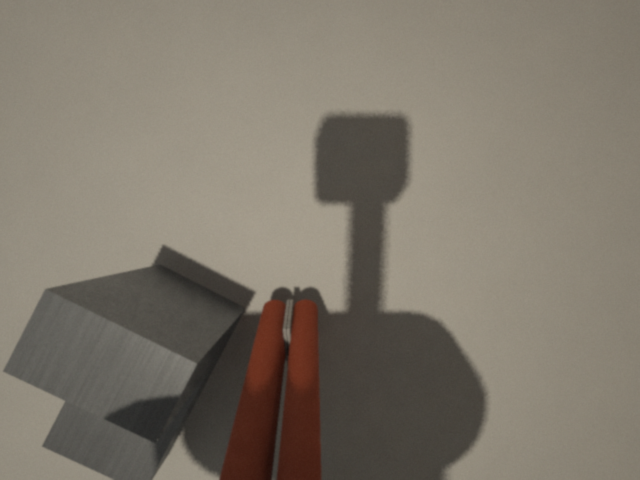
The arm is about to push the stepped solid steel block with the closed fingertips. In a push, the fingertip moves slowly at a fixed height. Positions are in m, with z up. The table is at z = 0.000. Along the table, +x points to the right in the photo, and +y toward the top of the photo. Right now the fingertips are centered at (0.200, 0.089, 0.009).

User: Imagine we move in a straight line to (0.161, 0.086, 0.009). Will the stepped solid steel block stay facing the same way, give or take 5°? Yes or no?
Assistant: No
